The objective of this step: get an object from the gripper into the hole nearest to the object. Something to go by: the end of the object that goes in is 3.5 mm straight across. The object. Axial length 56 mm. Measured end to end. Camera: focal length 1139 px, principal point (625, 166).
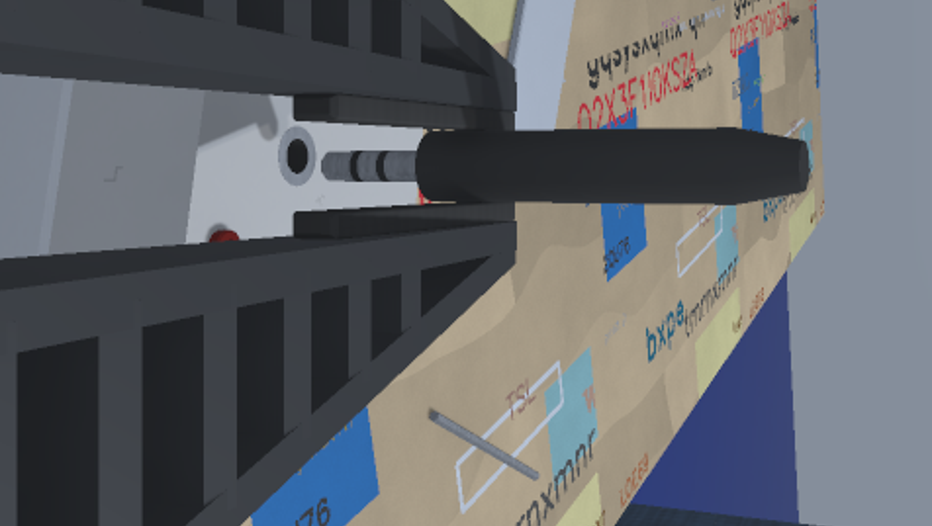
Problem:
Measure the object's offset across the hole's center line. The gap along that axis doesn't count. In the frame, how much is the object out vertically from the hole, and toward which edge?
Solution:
1 mm, toward the bottom edge
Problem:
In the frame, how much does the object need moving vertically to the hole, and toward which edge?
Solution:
1 mm, toward the top edge
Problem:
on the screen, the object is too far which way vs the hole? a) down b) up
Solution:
a
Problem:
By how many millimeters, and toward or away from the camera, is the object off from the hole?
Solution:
3 mm toward the camera.
